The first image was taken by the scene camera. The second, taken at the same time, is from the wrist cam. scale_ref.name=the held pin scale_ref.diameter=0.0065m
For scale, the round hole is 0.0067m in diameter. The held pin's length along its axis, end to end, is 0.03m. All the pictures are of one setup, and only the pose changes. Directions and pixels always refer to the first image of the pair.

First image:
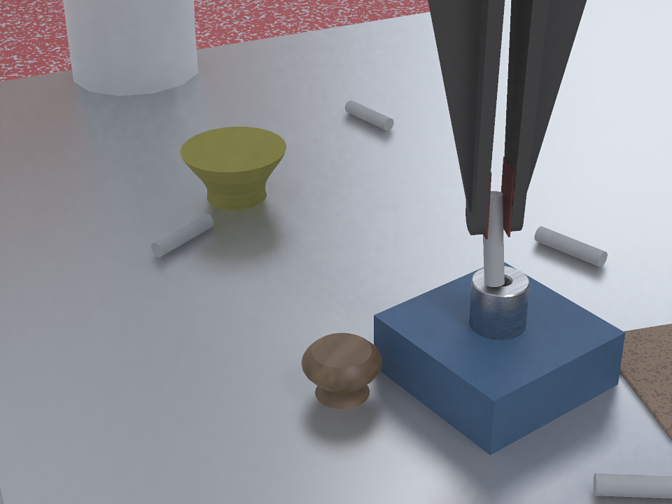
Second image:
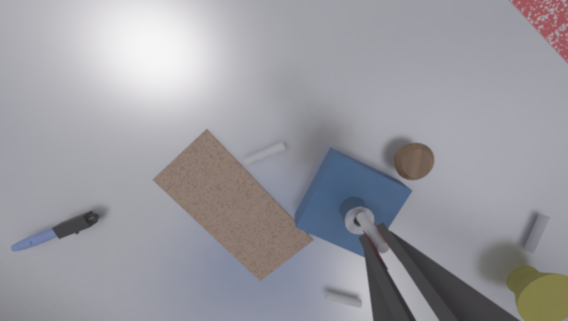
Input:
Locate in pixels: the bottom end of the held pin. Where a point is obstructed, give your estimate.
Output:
[494, 282]
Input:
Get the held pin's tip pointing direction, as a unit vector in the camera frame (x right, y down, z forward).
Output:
[0.08, 0.92, 0.39]

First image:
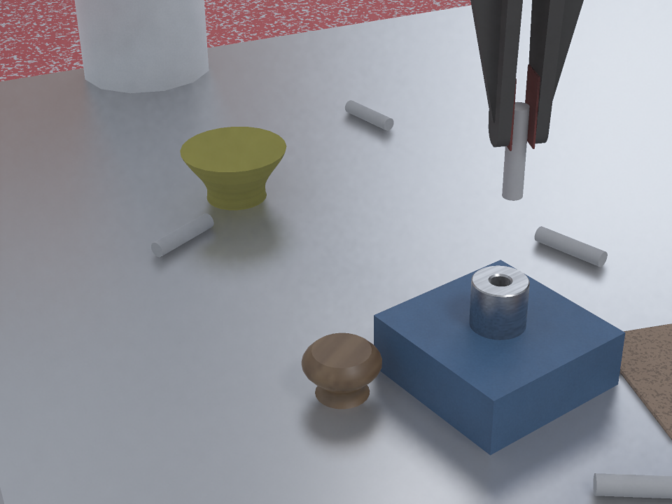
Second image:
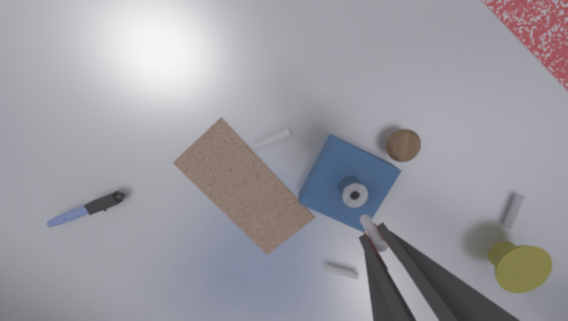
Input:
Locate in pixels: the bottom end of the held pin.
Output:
[512, 195]
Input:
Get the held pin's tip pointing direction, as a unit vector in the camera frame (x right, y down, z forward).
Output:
[0.02, 0.86, 0.51]

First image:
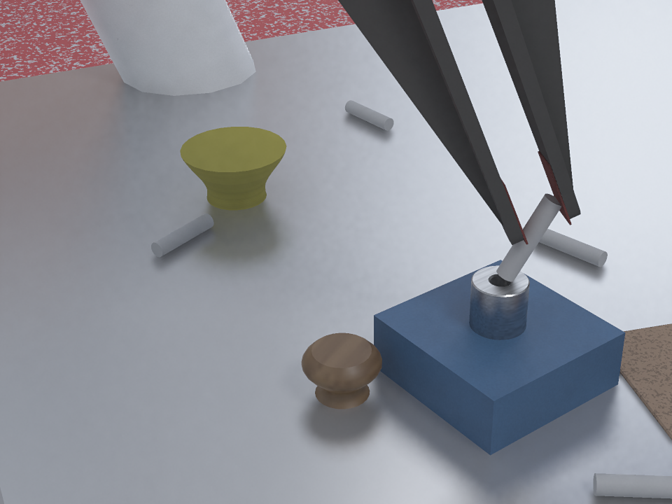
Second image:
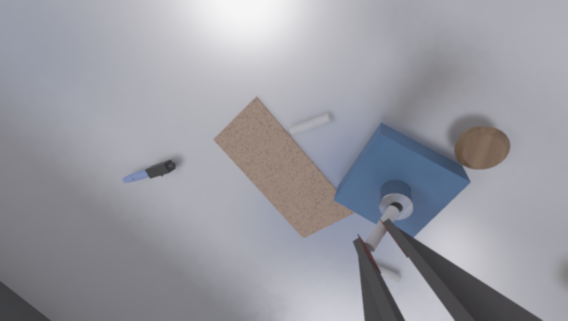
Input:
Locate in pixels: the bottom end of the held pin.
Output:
[505, 275]
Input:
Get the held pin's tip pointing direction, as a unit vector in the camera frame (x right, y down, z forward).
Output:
[-0.44, 0.79, 0.43]

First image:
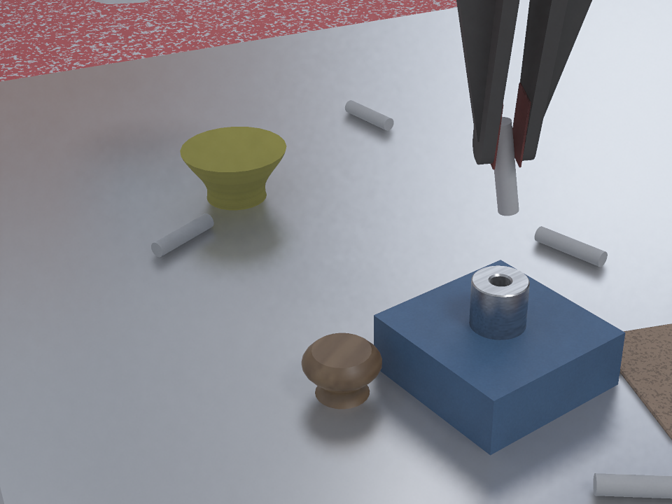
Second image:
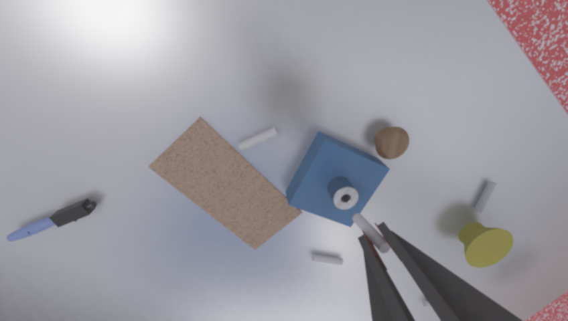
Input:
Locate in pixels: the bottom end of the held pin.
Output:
[508, 210]
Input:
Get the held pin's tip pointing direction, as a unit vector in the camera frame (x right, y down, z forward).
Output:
[0.15, 0.85, 0.51]

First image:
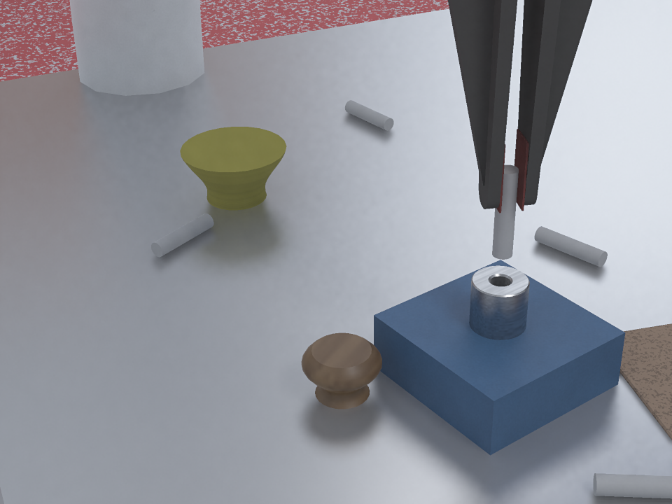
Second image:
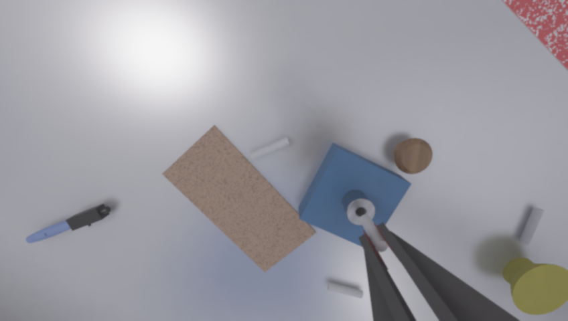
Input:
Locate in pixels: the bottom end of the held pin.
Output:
[502, 254]
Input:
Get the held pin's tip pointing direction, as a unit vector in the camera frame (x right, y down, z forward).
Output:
[0.02, 0.86, 0.51]

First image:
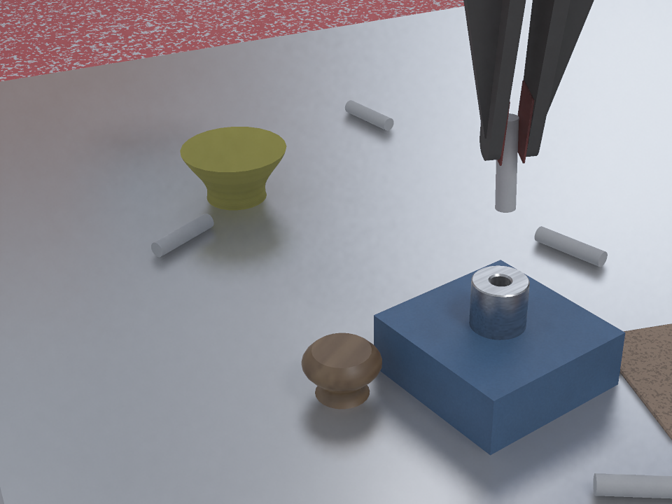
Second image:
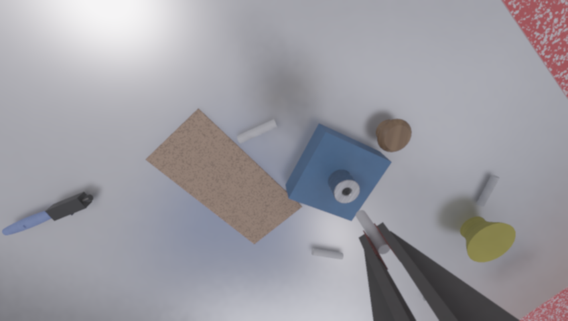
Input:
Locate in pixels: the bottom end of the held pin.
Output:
[505, 208]
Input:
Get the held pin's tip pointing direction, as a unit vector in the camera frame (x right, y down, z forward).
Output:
[0.05, 0.88, 0.48]
